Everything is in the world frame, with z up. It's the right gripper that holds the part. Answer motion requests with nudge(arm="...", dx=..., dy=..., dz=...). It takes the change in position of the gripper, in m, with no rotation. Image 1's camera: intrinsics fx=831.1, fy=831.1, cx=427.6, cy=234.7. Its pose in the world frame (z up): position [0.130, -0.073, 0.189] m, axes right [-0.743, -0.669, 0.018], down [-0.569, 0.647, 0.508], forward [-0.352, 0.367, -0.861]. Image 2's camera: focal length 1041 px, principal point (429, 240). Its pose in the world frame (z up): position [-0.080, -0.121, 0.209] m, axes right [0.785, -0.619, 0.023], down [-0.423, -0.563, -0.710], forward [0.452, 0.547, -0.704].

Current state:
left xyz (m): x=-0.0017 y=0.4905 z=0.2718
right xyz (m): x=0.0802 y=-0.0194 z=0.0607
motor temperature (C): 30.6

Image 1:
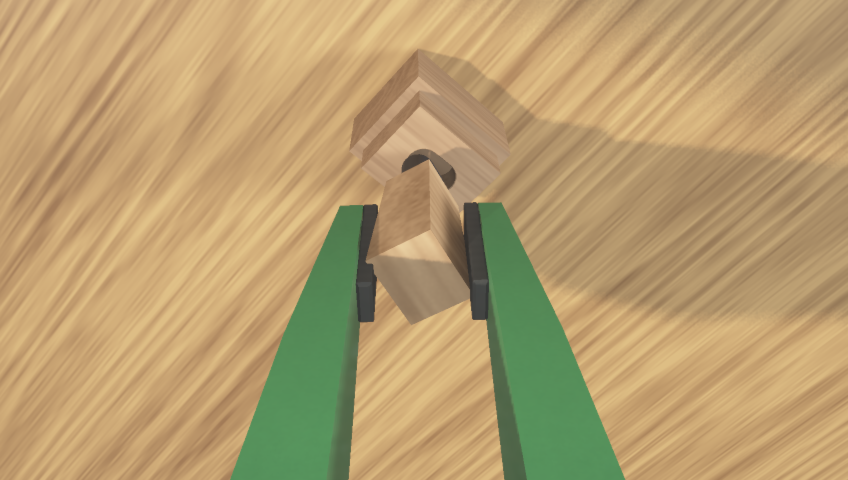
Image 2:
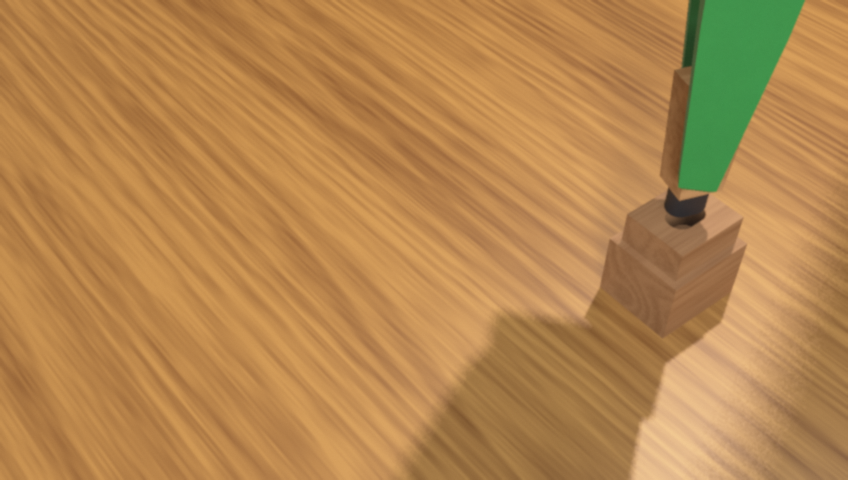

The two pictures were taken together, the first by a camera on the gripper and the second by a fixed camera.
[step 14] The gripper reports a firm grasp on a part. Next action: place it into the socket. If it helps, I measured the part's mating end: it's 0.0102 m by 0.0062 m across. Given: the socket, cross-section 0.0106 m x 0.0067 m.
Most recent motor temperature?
30.6 C

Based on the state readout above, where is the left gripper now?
x=-0.0017 y=0.4905 z=0.2718

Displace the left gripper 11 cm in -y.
nudge(arm="left", dx=0.0000, dy=-0.1100, dz=0.0000)

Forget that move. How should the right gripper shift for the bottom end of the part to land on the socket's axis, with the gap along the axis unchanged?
nudge(arm="right", dx=-0.0009, dy=-0.0014, dz=0.0000)
